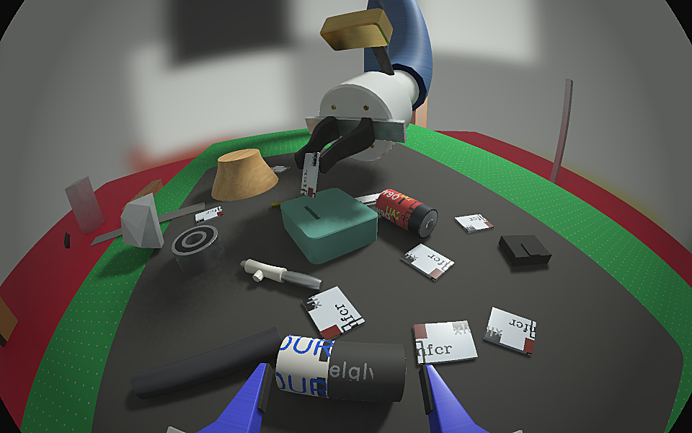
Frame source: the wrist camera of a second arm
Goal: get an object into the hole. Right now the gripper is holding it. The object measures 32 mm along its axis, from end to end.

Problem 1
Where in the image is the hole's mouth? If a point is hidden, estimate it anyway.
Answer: (311, 212)
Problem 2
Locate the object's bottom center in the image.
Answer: (307, 195)
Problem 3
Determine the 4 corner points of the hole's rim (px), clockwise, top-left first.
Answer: (303, 206), (307, 205), (320, 218), (316, 219)
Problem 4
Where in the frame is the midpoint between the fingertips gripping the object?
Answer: (308, 165)
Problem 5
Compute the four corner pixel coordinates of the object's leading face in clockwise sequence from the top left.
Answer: (300, 193), (303, 193), (315, 197), (312, 197)
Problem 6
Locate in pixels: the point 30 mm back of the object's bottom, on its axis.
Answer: (311, 155)
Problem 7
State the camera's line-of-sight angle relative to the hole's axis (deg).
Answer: 62°
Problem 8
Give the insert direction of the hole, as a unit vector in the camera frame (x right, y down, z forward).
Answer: [0.04, 0.86, 0.51]
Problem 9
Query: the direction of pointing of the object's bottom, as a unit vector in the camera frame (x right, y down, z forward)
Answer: [-0.12, 0.97, 0.19]
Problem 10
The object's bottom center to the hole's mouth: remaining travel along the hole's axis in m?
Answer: 0.0152 m
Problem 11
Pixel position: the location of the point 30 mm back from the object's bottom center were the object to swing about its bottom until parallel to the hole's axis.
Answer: (303, 157)
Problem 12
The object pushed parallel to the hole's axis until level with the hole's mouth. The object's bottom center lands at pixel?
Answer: (309, 213)
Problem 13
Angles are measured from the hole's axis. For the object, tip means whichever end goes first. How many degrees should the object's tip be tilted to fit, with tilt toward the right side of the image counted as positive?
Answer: 13°
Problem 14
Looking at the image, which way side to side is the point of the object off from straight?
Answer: Left
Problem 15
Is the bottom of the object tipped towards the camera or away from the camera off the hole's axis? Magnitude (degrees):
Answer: Towards, 18°
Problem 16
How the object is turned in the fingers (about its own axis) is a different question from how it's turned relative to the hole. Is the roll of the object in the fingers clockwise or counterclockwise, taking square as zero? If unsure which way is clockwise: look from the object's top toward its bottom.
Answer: Clockwise
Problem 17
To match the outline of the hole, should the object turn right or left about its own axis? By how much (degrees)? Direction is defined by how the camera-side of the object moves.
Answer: Right, 2°
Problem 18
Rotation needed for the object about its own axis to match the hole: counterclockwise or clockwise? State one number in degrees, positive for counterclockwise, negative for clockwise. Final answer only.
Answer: 2
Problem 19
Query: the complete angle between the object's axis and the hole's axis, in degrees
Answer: 22°
